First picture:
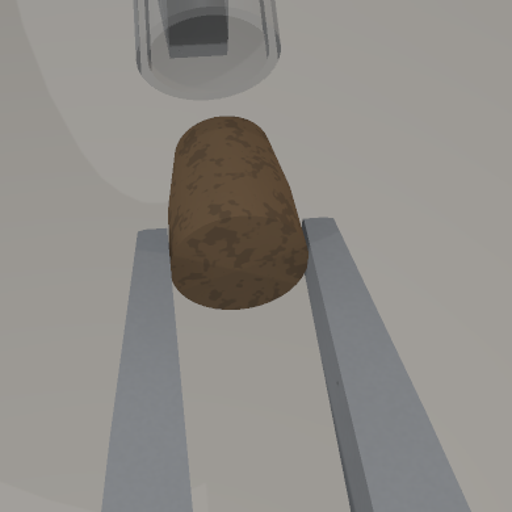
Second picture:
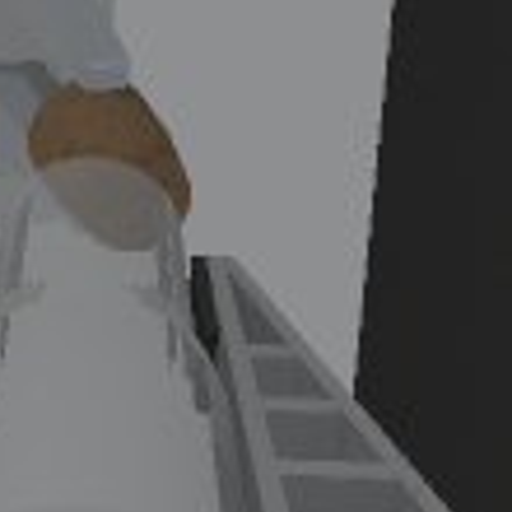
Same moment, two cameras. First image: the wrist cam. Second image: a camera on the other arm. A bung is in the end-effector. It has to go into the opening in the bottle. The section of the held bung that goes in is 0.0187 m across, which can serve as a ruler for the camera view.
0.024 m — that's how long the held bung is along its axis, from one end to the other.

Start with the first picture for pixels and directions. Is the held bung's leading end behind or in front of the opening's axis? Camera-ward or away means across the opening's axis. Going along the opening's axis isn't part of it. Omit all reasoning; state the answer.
behind
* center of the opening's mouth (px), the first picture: (208, 56)
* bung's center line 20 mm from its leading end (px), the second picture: (98, 146)
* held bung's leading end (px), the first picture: (222, 153)
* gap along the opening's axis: 14.0 mm
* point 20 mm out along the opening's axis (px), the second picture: (91, 172)
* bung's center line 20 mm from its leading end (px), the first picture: (236, 245)
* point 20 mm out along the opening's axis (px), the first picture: (217, 165)
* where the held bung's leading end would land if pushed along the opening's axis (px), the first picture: (215, 81)
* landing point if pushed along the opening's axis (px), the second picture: (141, 252)
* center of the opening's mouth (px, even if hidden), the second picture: (90, 240)
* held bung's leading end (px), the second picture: (138, 202)
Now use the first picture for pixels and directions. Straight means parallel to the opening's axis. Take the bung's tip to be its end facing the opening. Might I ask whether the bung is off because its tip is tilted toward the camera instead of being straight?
No
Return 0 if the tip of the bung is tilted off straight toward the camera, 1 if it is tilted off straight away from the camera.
1
